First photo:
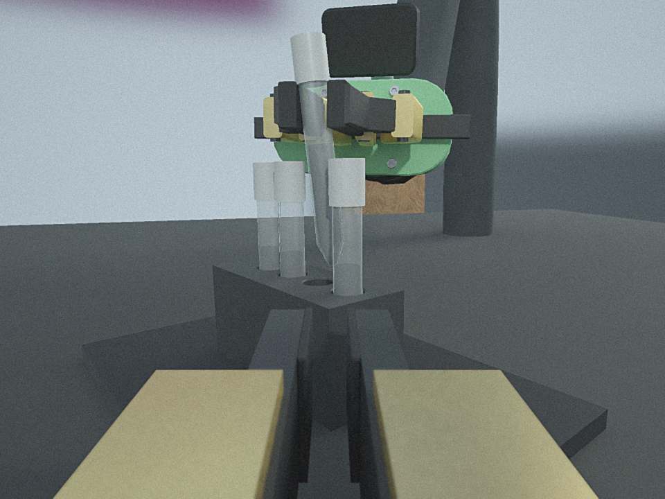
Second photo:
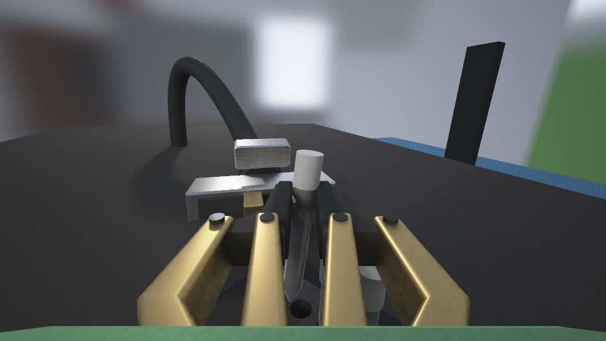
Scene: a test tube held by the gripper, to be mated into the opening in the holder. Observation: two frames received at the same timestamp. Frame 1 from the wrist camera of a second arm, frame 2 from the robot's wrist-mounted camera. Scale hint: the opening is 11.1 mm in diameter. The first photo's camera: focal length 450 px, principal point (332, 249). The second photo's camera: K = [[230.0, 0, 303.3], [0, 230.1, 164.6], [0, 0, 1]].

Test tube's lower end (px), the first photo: (333, 266)
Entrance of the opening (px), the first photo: (318, 281)
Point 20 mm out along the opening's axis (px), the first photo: (316, 225)
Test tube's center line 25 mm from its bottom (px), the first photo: (325, 194)
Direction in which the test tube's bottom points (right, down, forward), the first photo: [0.11, 0.98, 0.17]
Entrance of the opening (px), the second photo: (301, 308)
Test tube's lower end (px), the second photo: (290, 300)
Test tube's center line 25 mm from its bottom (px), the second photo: (296, 257)
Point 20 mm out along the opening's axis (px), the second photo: (302, 275)
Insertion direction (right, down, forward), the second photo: [-0.03, 0.96, 0.28]
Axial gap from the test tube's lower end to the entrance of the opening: 5 mm
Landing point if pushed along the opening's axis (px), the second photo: (290, 308)
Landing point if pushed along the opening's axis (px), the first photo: (333, 282)
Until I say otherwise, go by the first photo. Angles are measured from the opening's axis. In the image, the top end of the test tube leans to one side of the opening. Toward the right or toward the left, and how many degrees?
Toward the left, 5°
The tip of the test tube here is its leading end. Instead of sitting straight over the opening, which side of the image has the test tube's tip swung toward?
Right
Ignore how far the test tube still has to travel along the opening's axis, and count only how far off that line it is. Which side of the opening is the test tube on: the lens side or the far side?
the lens side
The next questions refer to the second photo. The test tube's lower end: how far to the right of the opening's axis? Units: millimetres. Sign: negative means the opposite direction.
-5
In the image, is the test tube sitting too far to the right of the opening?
No
